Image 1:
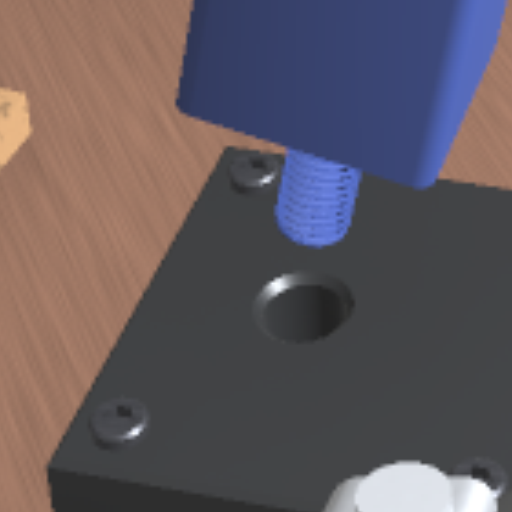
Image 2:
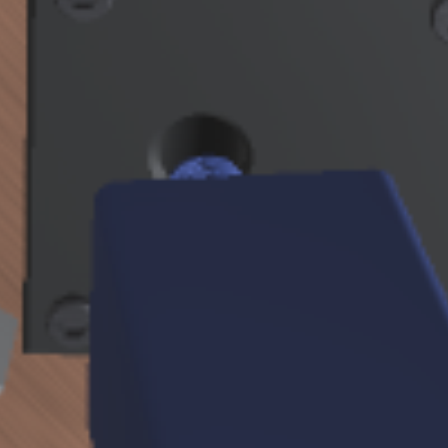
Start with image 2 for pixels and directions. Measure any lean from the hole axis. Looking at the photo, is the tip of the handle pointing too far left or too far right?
It's pointing too far left.
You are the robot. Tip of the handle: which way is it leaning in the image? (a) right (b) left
b
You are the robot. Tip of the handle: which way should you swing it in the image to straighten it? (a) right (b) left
a
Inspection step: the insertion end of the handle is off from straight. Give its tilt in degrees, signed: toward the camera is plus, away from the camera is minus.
-2°
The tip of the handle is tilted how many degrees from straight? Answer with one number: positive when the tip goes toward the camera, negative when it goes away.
-2°
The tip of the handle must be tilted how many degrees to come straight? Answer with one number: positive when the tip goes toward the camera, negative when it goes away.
+2°
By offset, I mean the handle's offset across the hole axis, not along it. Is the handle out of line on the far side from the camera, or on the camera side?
On the camera side, 2 mm.
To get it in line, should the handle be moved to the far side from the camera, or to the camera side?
To the far side from the camera, 2 mm.
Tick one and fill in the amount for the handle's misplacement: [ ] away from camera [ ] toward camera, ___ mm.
Toward camera, 2 mm
